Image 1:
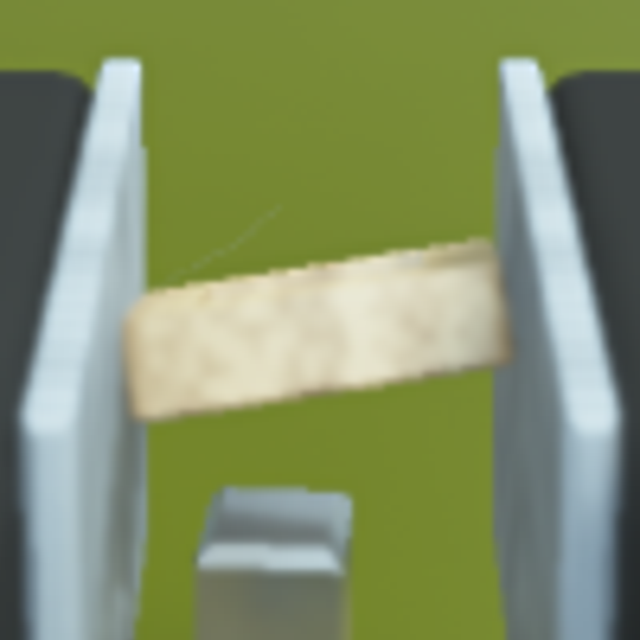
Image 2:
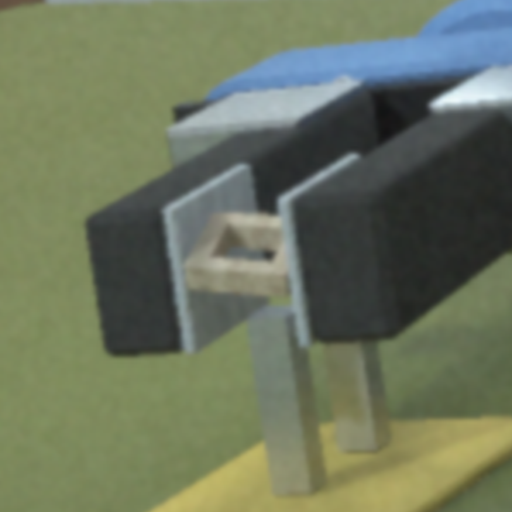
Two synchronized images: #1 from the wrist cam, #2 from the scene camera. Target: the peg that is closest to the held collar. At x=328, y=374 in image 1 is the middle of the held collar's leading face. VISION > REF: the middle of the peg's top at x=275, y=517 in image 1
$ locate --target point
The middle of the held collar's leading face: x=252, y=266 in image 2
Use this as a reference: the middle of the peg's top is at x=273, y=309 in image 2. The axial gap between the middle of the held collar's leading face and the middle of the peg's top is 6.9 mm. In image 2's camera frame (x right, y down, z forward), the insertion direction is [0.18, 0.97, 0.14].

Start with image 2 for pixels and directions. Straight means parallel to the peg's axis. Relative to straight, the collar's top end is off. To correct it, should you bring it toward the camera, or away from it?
away
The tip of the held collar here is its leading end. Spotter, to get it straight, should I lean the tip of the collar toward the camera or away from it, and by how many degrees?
Toward the camera, 22°
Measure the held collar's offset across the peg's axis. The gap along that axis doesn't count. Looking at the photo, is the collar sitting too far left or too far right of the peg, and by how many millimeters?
Too far left, 2.1 mm
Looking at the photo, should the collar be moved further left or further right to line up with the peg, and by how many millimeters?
Further right, 2.1 mm
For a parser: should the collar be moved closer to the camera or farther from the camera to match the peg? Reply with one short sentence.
It should be moved closer to the camera.
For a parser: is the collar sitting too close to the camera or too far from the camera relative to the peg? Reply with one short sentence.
It is too far from the camera.
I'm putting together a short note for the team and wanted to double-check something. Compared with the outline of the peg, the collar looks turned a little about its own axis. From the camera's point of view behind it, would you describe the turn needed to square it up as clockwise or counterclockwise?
Clockwise
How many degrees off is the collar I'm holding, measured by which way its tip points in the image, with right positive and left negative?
-2°
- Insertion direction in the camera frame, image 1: [0.00, 0.97, 0.24]
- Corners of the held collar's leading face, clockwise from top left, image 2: x=216, y=234, x=318, y=242, x=289, y=298, x=185, y=290
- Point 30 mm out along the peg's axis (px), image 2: x=244, y=117
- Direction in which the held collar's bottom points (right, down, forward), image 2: [0.21, 0.84, 0.49]
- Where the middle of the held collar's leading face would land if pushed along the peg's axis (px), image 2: x=259, y=310
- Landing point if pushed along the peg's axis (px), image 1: x=328, y=519
